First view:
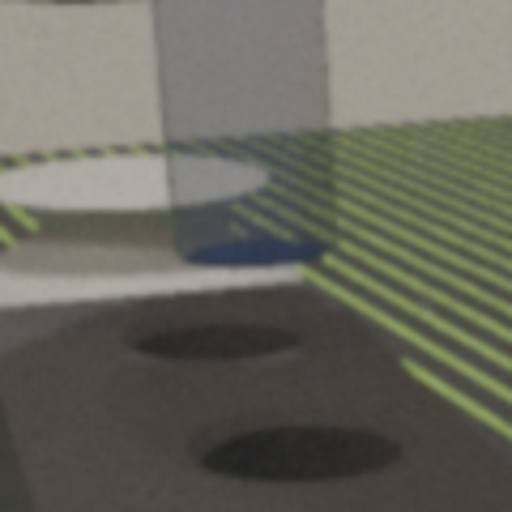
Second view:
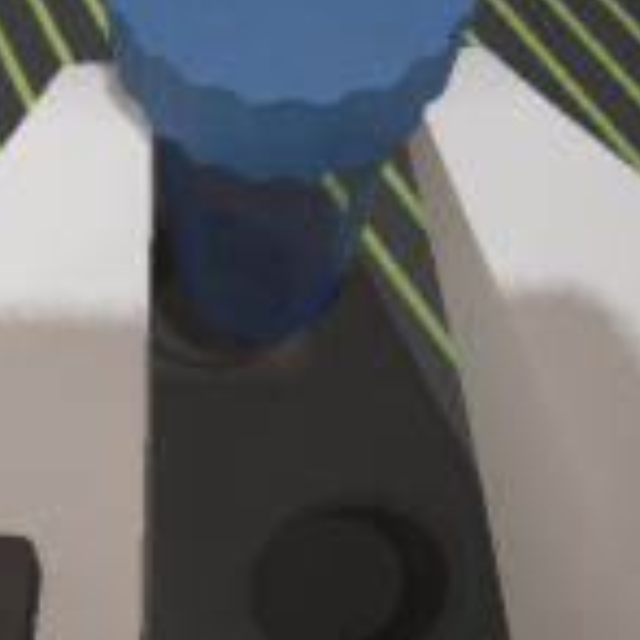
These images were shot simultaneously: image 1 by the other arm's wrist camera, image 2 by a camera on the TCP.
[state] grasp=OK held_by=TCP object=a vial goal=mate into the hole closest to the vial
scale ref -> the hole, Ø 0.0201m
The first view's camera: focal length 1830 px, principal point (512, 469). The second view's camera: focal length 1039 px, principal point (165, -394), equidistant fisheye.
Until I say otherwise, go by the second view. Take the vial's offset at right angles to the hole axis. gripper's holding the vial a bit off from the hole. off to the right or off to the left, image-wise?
to the right

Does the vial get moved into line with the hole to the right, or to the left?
left

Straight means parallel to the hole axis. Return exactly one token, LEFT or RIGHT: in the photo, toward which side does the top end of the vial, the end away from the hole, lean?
LEFT
